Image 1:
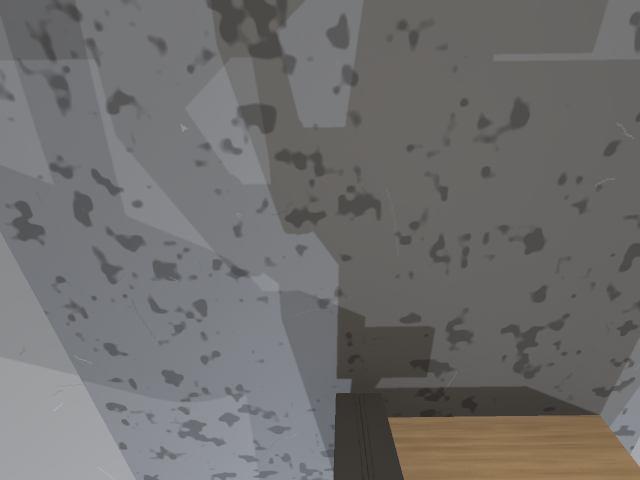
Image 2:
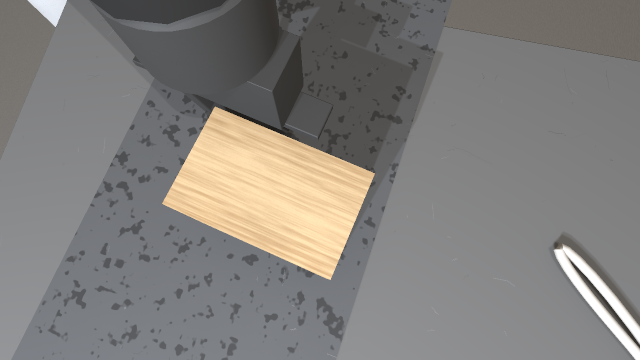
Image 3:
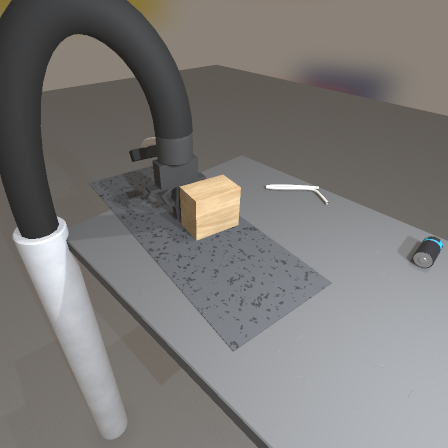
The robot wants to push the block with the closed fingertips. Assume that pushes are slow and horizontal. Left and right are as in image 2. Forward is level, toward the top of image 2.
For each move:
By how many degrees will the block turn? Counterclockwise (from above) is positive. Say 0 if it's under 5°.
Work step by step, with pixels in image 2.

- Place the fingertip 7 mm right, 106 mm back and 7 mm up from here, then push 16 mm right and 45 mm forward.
Center of mass: (277, 203)
Path: (256, 274) to (281, 210)
The line of the push goes through the center of mass.
That leaves almost no lever to turn it.
Answer: 0
